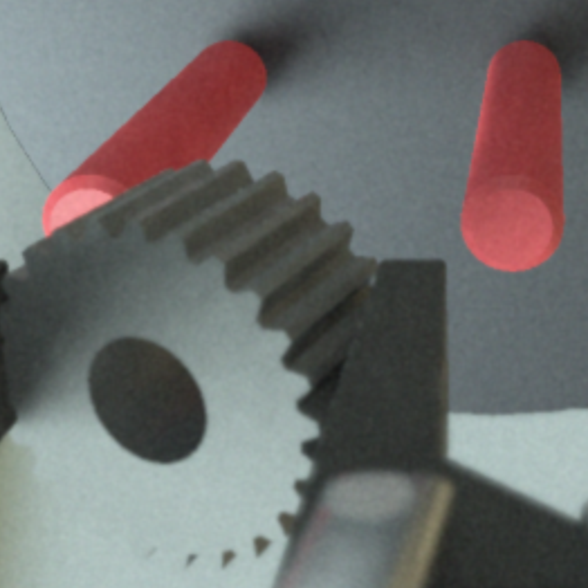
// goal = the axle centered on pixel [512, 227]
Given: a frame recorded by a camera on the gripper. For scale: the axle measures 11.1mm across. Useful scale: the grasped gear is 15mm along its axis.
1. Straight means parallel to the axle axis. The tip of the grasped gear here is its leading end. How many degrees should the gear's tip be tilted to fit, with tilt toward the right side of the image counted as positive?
-19°
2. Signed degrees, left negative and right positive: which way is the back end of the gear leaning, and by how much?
-19°
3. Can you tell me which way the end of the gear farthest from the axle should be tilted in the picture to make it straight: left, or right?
Right
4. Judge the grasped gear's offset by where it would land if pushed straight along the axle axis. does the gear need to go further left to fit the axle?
no
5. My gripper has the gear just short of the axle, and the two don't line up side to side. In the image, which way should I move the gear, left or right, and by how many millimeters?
Right, 22.0 mm
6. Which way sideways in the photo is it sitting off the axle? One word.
left
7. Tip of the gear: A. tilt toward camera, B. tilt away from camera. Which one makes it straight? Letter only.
B
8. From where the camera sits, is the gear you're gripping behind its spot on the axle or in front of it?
Behind
